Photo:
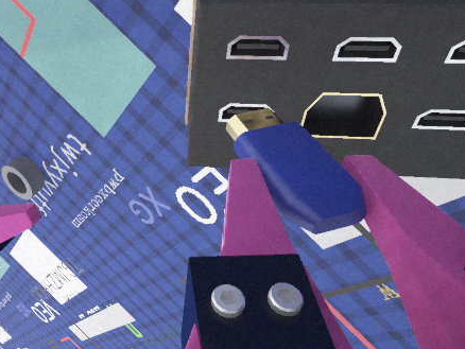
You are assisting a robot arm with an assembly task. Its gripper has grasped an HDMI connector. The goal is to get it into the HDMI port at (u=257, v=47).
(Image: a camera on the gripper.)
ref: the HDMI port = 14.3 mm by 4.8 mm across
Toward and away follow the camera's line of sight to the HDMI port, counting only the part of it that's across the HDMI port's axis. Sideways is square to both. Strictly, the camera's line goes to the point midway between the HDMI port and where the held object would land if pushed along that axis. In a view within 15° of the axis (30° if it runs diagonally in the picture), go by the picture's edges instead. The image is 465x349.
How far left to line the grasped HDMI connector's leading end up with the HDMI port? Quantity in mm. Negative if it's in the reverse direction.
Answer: -6.0
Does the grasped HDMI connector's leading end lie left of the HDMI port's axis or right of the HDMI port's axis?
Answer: left
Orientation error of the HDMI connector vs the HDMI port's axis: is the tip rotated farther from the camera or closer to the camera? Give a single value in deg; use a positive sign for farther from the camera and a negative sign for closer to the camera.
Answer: -9
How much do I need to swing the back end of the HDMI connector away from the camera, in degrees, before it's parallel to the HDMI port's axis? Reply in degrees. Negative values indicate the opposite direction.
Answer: -9
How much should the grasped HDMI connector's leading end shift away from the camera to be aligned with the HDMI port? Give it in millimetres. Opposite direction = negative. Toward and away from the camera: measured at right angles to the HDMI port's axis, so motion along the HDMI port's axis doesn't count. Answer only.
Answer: -13.5
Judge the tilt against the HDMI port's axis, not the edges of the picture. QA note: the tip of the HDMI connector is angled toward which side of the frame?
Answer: Left
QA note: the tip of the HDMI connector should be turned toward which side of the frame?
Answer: Right
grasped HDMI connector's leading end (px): (249, 117)
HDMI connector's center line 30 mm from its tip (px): (313, 191)
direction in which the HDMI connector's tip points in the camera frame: [-0.27, -0.64, 0.72]
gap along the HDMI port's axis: 12.1 mm
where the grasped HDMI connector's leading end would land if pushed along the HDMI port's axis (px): (245, 94)
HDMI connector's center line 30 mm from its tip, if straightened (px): (264, 194)
